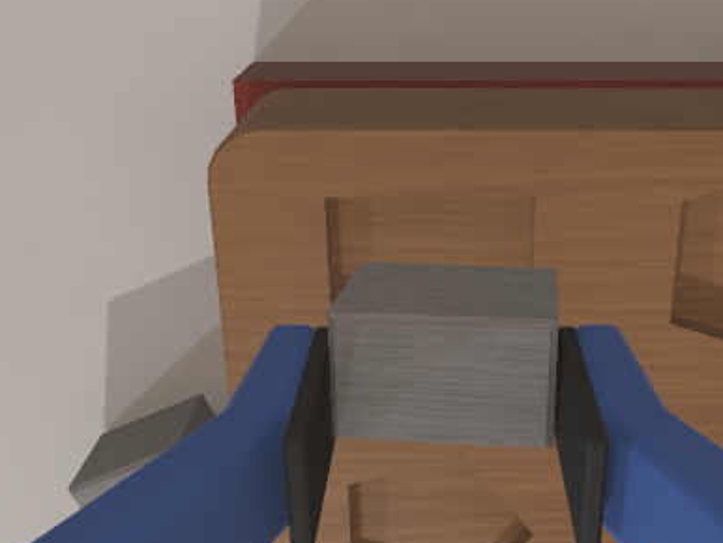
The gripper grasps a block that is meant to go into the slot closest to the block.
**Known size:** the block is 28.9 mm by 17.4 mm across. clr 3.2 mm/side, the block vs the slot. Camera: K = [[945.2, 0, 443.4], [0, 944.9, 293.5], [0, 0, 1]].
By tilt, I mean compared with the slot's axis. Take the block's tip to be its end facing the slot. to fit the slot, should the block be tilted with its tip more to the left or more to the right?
left
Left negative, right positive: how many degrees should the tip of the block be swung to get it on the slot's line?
-6°
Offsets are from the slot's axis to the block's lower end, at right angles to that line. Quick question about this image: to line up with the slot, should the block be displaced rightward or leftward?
It should be displaced leftward.
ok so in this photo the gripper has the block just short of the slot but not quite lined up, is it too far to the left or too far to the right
too far to the right
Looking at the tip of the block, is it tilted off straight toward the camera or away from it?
Away
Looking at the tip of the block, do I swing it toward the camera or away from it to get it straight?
Toward
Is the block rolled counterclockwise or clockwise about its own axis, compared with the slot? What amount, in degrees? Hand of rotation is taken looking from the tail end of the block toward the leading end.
0 degrees
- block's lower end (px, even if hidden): [459, 318]
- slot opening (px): [430, 263]
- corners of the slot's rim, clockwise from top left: [324, 197], [535, 197], [530, 326], [331, 326]
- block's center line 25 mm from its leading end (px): [441, 380]
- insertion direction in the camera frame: [0.00, -0.40, 0.92]
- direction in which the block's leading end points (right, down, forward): [0.11, -0.29, 0.95]
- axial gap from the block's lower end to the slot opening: 21 mm
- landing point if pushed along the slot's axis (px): [457, 266]
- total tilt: 9 degrees
